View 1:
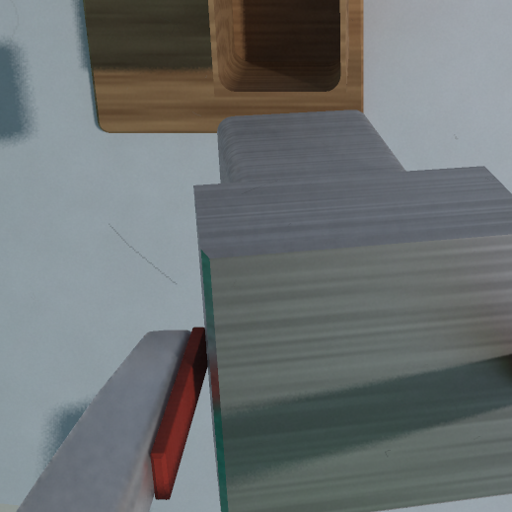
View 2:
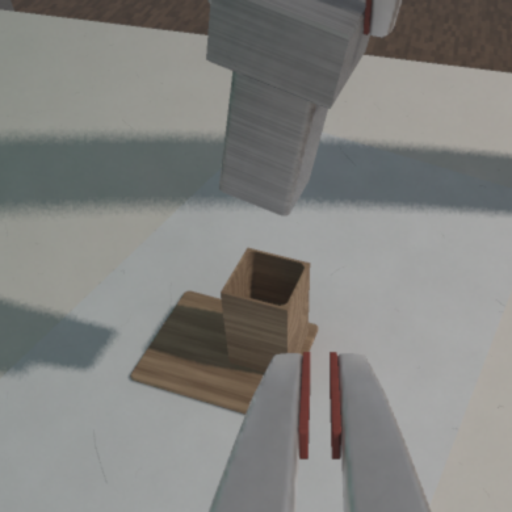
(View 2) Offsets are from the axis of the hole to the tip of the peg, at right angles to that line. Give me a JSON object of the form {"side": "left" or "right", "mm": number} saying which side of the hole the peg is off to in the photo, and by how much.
{"side": "right", "mm": 2}

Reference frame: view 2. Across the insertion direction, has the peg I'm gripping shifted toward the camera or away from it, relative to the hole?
It has shifted toward the camera.

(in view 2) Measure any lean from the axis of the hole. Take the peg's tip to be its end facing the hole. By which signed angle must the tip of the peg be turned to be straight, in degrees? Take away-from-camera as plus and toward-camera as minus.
-4.3°

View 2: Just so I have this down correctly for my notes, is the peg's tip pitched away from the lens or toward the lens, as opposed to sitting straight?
Away

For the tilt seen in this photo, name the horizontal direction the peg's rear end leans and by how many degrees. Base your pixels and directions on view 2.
Right, 10.5°
